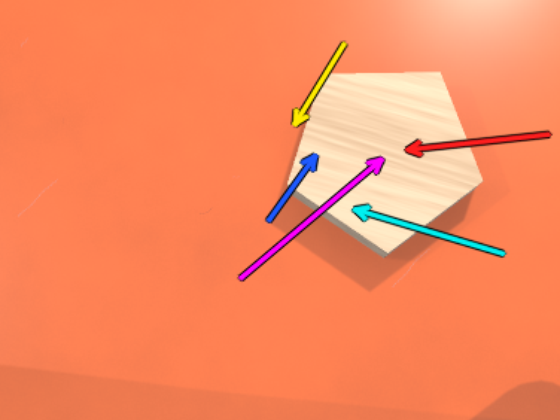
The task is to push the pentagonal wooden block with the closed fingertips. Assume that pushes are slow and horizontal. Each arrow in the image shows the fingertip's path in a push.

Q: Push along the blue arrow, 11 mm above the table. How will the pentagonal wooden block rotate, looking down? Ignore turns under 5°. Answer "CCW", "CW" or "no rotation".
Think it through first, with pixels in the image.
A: The push goes from (269, 220) to (314, 156).
In the image, it goes mostly up.
The center of mass is at (382, 156).
The push's line passes left of the center of mass.
Pushing up, left of the center of mass, turns it clockwise.
Answer: CW
